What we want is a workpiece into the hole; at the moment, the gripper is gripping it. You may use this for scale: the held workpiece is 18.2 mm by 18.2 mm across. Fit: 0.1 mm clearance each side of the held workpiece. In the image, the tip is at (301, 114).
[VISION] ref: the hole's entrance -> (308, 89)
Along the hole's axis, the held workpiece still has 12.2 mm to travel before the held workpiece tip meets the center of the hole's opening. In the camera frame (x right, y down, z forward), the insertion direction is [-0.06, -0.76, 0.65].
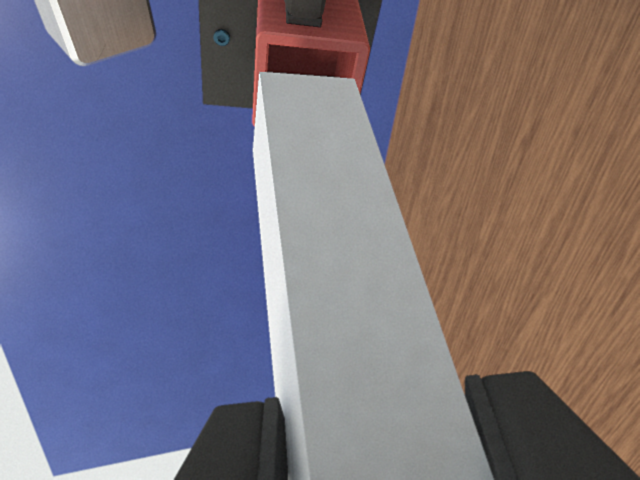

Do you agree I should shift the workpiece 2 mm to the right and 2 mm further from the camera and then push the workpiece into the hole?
No. Tilt the workpiece's rear end 5° to the left, pivoting on its tip. Then make that move, and guide it straight in.

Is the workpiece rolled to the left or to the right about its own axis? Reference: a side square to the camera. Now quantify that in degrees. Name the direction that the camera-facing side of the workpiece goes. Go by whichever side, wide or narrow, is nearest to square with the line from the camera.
Right, 18°

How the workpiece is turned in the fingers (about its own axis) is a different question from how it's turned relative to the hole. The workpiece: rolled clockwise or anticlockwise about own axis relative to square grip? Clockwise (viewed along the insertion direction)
Clockwise
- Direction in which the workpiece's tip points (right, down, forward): [-0.15, -0.76, 0.64]
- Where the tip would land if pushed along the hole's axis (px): (299, 81)
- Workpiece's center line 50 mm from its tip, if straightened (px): (313, 330)
